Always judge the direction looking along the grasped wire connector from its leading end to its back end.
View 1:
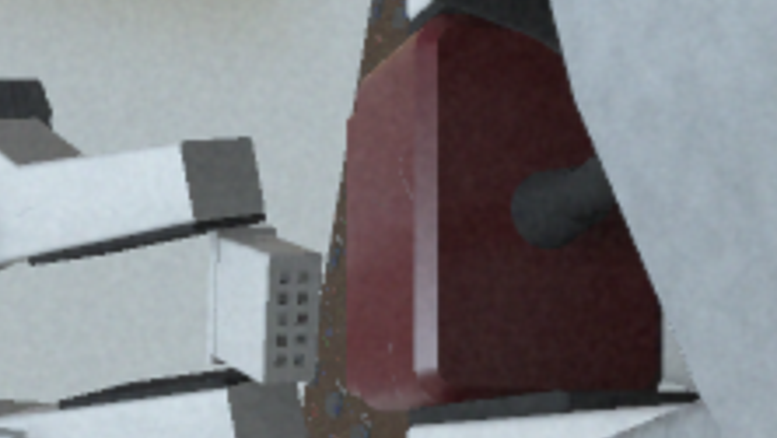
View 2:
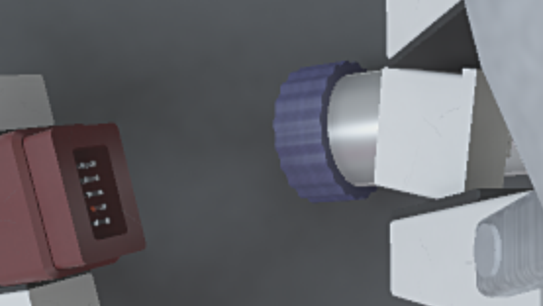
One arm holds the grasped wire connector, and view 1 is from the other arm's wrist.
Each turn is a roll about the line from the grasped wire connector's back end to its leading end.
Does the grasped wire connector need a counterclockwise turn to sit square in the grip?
Yes
